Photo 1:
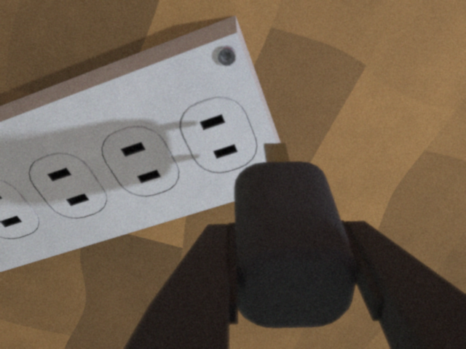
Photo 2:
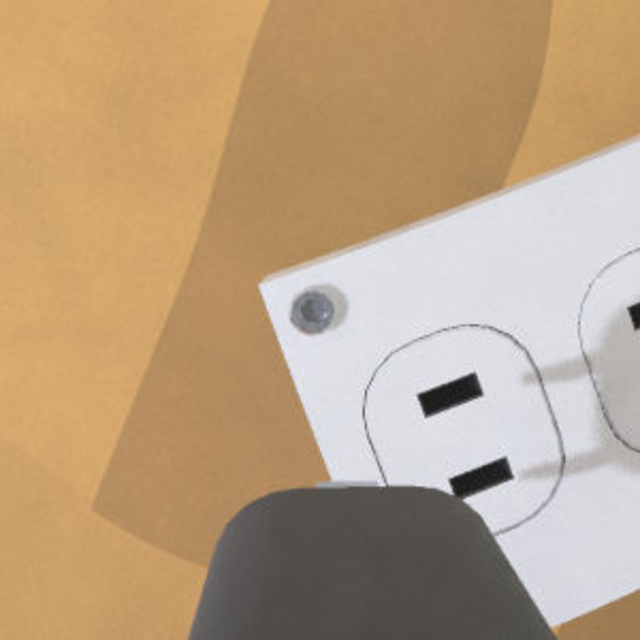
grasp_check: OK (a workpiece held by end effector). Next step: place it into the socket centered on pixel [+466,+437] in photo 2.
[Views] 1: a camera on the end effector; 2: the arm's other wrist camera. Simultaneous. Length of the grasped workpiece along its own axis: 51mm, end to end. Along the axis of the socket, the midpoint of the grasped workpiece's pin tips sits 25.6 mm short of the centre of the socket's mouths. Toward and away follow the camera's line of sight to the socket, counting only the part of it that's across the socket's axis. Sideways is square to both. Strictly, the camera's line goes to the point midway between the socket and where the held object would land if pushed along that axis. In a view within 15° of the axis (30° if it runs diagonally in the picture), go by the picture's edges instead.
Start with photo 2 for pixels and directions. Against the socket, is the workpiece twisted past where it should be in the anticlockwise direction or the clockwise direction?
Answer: clockwise
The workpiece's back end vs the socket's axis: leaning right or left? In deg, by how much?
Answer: 0 deg
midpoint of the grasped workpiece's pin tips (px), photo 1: [273, 163]
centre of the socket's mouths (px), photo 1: [219, 137]
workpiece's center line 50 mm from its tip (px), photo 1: [296, 294]
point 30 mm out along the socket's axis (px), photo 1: [217, 186]
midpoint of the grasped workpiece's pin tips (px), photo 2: [347, 542]
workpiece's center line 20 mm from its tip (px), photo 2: [357, 621]
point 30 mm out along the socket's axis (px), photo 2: [516, 503]
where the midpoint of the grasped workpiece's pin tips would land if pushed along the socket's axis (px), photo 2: [339, 477]
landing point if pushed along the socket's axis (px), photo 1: [266, 123]
